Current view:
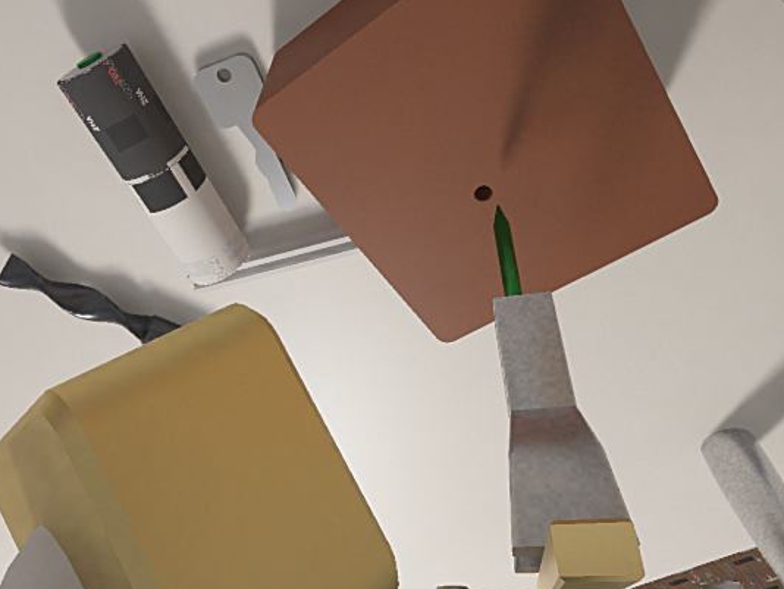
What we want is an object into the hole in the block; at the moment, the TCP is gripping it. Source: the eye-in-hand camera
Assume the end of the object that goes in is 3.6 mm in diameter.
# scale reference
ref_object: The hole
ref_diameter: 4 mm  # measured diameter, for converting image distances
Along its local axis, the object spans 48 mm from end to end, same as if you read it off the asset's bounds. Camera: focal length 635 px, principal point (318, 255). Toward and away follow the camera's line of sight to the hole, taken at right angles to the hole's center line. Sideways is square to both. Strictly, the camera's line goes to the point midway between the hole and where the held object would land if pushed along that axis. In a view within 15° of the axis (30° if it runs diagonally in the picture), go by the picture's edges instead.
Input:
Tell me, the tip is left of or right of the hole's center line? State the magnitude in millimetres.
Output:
2.1 mm right
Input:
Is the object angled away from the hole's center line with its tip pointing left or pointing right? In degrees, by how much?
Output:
8° right
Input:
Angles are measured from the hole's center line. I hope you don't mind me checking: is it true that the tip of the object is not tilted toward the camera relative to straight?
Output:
No
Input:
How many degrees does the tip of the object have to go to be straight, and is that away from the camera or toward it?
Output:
24°, away from the camera
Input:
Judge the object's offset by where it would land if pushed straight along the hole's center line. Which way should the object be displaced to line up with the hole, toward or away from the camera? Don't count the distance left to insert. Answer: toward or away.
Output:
toward
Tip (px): (497, 205)
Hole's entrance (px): (483, 193)
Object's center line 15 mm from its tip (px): (507, 262)
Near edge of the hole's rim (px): (480, 186)
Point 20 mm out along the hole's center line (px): (499, 240)
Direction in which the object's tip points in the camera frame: [0.00, -0.86, 0.52]
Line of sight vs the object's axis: 56°
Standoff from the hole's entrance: 5.1 mm
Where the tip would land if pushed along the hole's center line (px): (493, 194)
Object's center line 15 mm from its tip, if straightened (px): (511, 241)
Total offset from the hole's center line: 2.5 mm
